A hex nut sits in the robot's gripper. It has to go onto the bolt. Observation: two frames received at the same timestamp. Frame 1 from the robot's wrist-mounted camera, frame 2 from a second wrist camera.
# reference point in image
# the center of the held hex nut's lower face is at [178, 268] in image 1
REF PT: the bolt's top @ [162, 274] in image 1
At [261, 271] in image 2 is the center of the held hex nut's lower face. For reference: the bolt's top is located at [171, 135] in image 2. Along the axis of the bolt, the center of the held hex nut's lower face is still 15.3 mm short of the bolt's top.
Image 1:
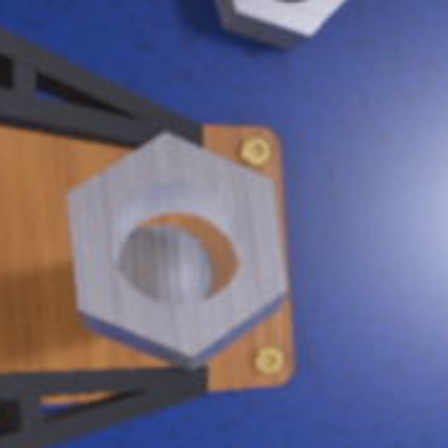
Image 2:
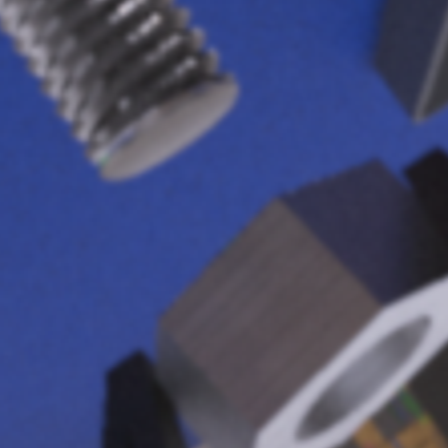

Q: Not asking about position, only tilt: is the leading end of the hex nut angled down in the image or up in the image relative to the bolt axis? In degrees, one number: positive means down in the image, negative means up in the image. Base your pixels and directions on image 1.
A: 9.8
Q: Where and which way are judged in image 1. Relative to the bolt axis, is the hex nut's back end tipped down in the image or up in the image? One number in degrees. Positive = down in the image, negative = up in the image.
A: -9.8
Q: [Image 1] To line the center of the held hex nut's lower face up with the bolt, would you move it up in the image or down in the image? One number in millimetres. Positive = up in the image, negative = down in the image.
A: 0.1
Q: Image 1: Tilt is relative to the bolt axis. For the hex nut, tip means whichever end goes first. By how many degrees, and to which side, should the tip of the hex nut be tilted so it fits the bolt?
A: 8.6° to the left
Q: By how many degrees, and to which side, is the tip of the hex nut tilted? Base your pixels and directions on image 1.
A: 8.6° to the right
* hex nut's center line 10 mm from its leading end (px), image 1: [179, 250]
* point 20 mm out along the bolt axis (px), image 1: [184, 265]
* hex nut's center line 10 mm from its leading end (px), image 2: [335, 350]
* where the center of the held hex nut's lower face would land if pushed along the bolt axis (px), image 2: [170, 136]
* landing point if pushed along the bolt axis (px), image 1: [162, 275]
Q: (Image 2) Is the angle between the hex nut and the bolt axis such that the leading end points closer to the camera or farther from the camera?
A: farther
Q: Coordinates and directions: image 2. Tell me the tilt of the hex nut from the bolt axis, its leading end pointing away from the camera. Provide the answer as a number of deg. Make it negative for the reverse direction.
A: 9.7
